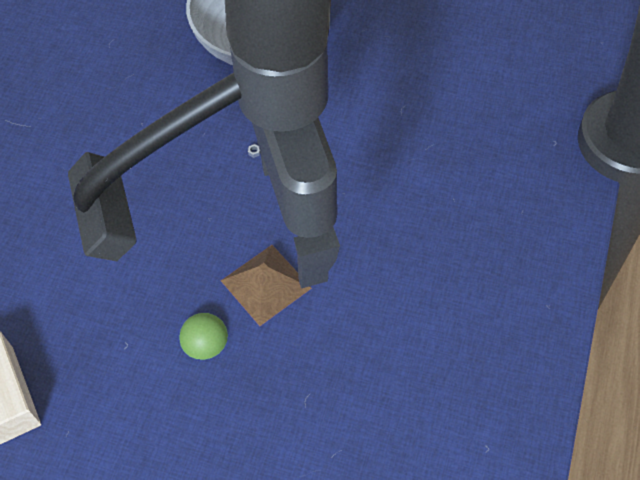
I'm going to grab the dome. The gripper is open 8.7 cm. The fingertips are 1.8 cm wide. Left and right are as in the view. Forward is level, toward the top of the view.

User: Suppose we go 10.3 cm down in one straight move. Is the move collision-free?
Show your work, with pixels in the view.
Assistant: Path of the gripper's tip: (294, 223) to (300, 292)
Height above the table: 12.4 cm to 2.1 cm
Nothing is in the way.
Answer: Yes
